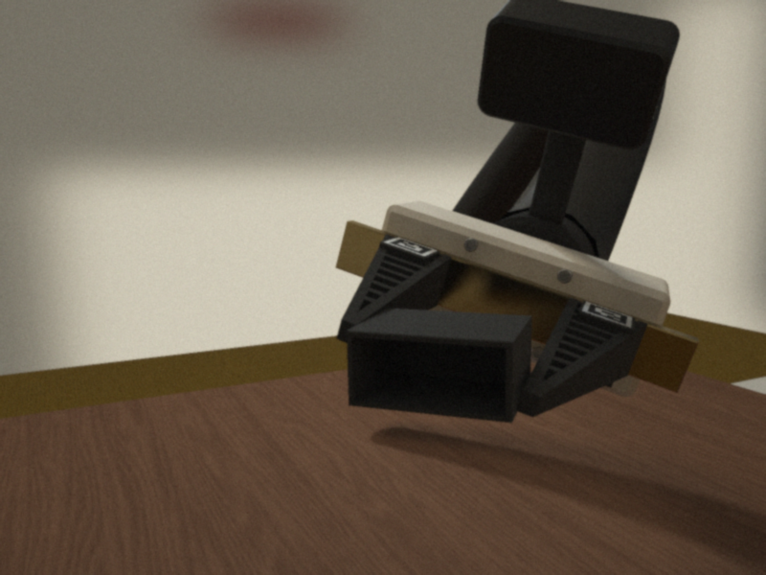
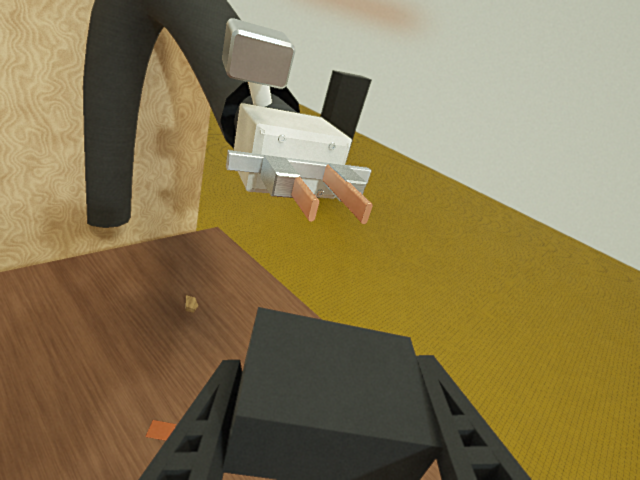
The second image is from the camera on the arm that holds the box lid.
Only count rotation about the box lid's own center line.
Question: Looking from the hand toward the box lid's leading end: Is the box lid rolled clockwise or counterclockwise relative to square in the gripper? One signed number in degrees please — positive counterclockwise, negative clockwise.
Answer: -17
